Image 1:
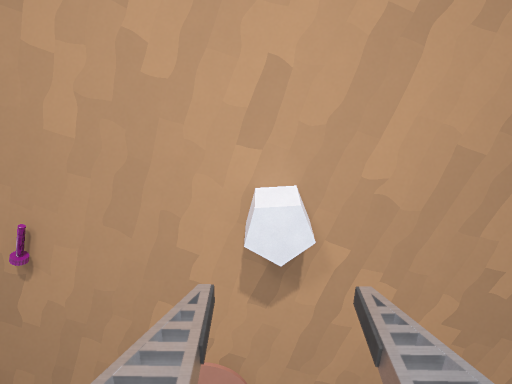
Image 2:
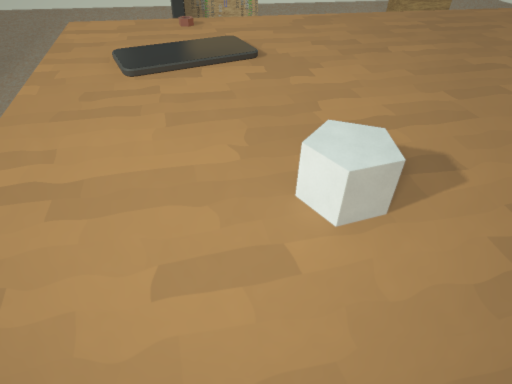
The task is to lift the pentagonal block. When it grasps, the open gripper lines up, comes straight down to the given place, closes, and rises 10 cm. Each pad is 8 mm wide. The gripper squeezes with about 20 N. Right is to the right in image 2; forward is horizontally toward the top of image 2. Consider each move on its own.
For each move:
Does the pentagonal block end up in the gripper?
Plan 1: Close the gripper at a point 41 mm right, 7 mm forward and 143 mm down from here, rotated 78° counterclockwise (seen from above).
Yes.
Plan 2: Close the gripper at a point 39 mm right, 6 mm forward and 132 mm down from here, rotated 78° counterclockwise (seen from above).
Yes.
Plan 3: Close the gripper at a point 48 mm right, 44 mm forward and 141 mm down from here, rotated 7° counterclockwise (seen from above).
No.
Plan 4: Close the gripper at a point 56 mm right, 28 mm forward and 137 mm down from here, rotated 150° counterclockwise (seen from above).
Yes.
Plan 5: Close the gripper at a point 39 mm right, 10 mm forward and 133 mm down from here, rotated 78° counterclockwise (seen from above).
Yes.
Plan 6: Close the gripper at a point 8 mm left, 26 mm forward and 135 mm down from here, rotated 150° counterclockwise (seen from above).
No.
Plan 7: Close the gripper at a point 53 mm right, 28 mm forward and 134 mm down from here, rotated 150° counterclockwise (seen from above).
Yes.
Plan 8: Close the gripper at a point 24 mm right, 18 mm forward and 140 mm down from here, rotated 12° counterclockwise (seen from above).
Yes.
